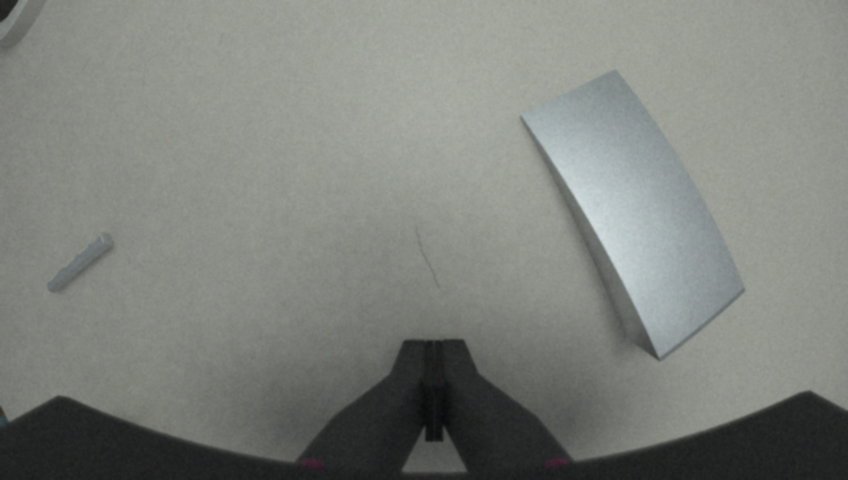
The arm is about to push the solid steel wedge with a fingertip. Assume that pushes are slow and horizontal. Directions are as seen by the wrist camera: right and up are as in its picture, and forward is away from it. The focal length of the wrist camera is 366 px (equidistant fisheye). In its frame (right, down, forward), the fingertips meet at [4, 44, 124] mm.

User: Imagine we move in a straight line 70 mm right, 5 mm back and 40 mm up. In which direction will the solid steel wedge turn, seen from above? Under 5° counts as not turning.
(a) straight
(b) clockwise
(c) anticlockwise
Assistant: a
